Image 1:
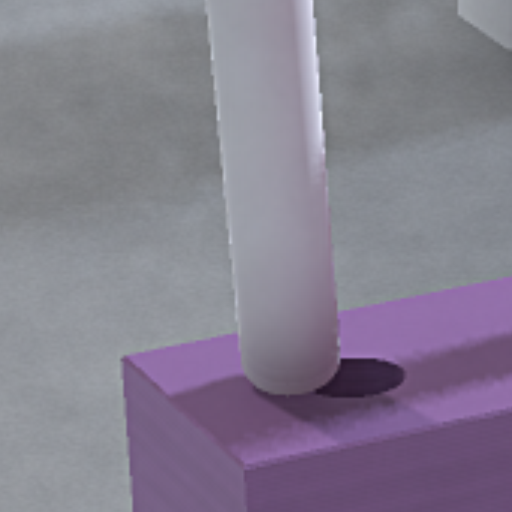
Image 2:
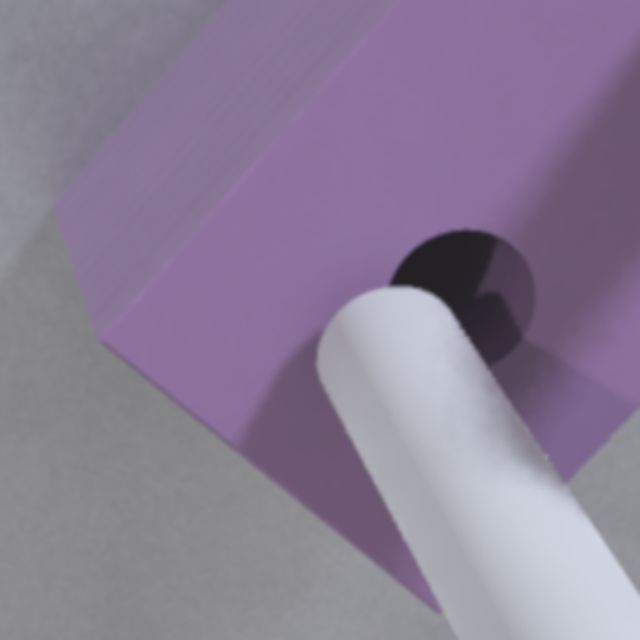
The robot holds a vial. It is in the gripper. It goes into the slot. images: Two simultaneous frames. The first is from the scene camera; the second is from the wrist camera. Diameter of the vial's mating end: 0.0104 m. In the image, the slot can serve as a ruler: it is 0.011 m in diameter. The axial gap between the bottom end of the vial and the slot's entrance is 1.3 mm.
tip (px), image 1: (291,368)
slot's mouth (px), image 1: (353,377)
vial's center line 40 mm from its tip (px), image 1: (262,39)
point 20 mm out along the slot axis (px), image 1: (343,195)
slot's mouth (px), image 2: (460,302)
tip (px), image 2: (383,344)
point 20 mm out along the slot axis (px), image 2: (537,384)
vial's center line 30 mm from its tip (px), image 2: (526,583)
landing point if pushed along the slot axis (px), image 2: (379,339)
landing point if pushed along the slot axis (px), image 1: (292,380)
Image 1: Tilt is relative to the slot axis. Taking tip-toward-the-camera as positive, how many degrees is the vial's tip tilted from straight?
-14 degrees
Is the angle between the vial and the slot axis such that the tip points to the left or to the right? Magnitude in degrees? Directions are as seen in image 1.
right, 1°
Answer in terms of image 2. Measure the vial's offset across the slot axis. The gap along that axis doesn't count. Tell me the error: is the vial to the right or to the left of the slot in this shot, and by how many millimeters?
To the left, 5.7 millimeters
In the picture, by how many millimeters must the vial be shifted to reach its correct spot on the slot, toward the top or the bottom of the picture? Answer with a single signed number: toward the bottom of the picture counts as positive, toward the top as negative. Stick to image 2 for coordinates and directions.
-2.8 mm
